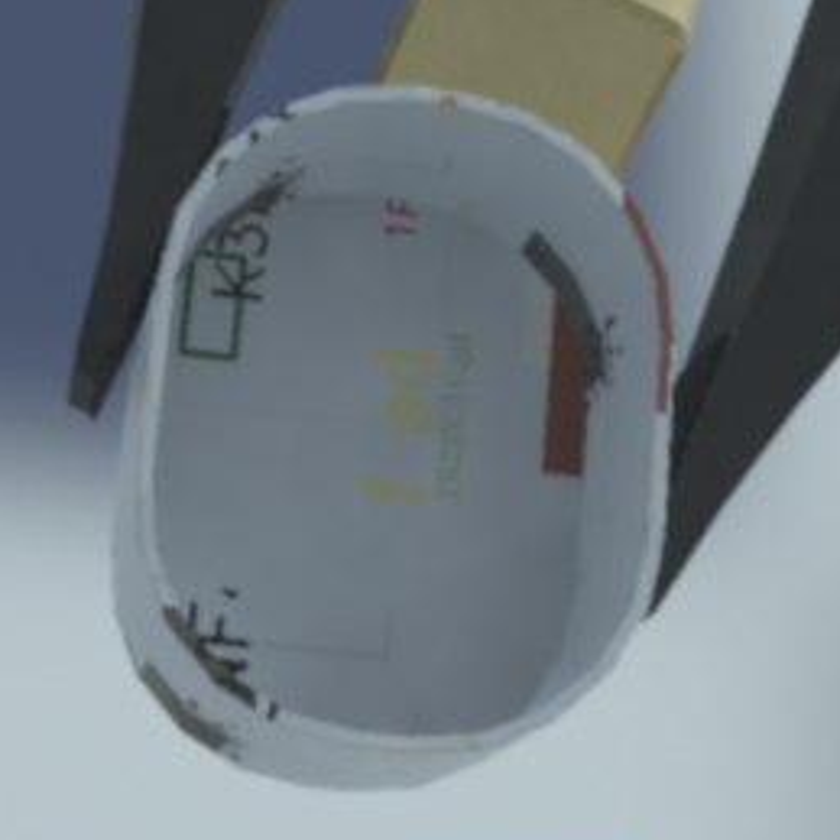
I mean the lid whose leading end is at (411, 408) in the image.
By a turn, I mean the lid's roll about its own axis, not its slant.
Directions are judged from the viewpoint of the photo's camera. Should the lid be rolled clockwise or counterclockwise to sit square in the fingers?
clockwise
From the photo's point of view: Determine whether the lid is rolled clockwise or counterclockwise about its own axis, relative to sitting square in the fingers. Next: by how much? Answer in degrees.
counterclockwise, 18°
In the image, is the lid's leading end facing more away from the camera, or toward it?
toward
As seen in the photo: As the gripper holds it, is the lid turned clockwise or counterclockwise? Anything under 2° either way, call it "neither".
counterclockwise
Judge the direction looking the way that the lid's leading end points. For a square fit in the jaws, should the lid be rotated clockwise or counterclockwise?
counterclockwise
